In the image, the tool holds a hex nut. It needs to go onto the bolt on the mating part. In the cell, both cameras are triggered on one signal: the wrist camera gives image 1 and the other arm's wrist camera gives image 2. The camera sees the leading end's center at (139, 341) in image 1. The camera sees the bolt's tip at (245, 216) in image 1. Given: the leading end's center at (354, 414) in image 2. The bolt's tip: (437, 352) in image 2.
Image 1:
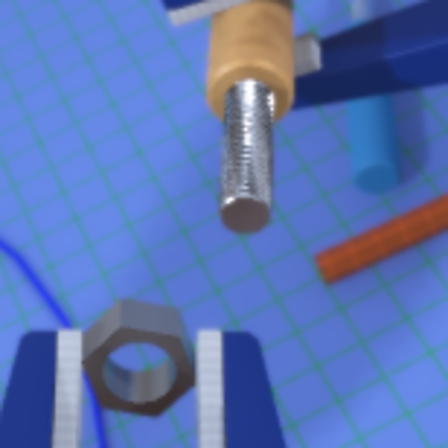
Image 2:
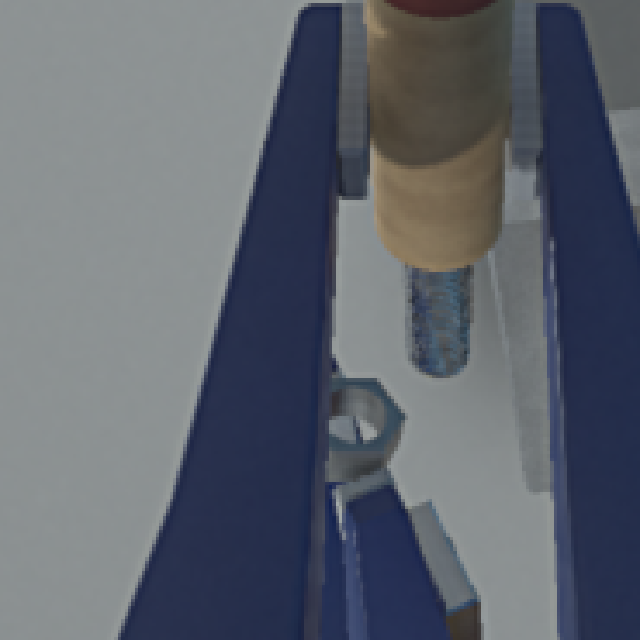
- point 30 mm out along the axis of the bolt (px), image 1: (237, 422)
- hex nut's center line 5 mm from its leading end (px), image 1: (139, 372)
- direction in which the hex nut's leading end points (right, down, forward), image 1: [-0.01, -0.55, 0.84]
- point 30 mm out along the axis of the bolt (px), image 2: (437, 497)
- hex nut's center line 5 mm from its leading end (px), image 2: (348, 442)
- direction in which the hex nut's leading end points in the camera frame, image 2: [0.15, -0.75, -0.64]
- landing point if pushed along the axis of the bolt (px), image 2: (345, 287)
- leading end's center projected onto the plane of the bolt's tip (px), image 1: (156, 175)
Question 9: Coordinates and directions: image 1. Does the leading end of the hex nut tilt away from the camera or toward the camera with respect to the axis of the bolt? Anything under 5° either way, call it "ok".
away
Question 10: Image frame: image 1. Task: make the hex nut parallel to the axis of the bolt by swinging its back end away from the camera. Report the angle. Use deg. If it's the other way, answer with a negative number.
11
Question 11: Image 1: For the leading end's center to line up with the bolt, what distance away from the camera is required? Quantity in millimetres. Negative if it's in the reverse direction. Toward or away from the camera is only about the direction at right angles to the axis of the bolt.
4.9
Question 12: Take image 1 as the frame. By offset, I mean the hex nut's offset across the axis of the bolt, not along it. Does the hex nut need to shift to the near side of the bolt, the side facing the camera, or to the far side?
far
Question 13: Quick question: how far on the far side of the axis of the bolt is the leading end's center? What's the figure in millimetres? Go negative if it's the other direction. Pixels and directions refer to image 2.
7.2
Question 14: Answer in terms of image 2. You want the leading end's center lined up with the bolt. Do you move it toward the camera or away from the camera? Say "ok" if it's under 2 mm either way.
toward
